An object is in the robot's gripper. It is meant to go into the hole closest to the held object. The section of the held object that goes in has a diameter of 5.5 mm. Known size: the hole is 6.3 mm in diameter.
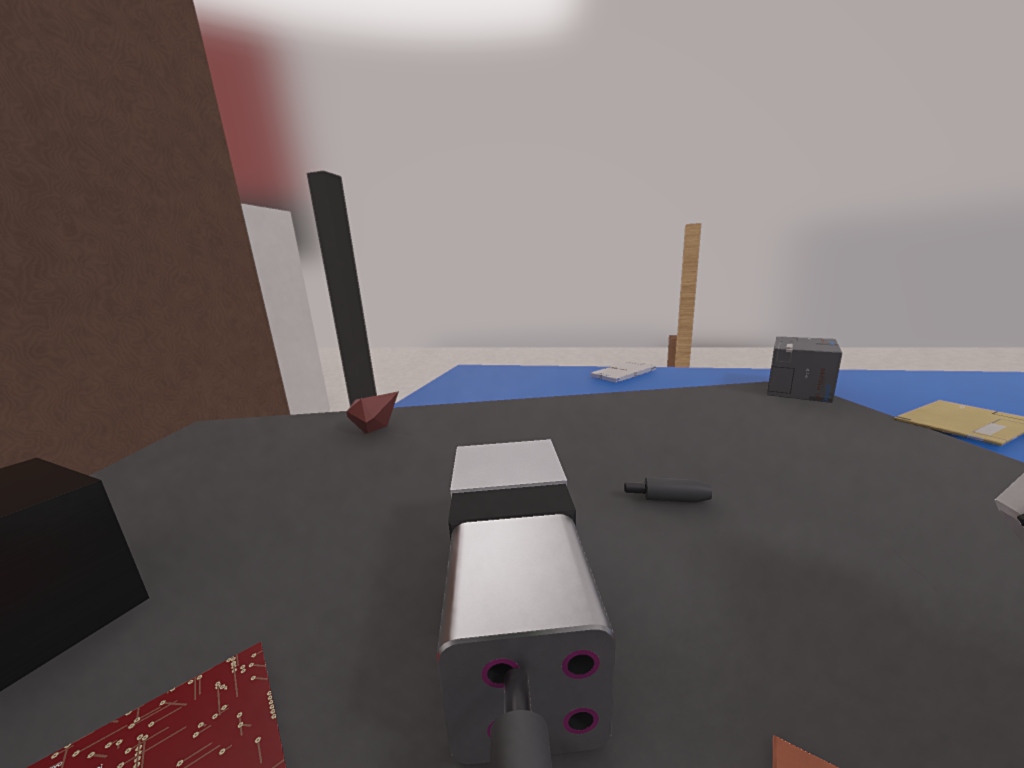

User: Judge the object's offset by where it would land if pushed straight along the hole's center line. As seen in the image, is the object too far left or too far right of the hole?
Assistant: Too far right
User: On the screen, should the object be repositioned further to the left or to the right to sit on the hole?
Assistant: It should be repositioned further to the left.
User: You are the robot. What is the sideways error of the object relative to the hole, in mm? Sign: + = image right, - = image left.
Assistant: +3.4 mm
